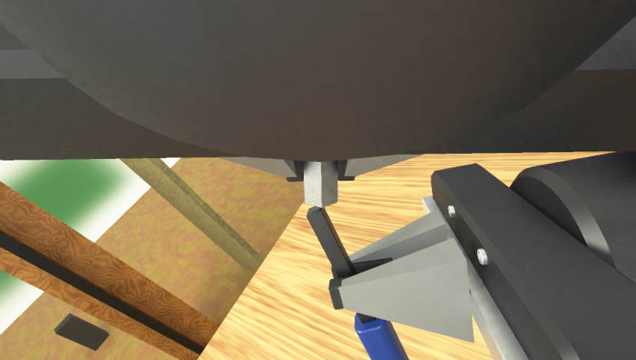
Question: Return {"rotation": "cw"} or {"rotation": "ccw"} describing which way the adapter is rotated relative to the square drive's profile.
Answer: {"rotation": "ccw"}

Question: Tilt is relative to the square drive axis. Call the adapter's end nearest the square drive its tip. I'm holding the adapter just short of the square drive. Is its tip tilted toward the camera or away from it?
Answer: Away from the camera.

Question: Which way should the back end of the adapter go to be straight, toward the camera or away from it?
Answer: Away from the camera, by 14.9°.

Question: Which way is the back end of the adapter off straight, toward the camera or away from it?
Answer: Toward the camera, by 14.9°.

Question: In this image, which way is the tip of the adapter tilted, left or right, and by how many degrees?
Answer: Left, 21.8 degrees

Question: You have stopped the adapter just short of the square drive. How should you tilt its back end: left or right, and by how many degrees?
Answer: Left, 21.8°

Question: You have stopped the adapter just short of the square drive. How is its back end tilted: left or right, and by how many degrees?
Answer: Right, 21.8°

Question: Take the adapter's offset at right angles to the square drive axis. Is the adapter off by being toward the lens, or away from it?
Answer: Toward the lens, 2.1 mm.

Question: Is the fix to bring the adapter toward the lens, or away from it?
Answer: Away from the lens, 2.1 mm.

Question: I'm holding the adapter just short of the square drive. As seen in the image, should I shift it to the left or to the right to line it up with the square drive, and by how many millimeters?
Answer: To the left, 4.1 mm

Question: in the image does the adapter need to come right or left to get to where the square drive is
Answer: left

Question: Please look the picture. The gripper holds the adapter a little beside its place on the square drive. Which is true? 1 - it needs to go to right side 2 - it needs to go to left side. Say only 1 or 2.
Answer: 2
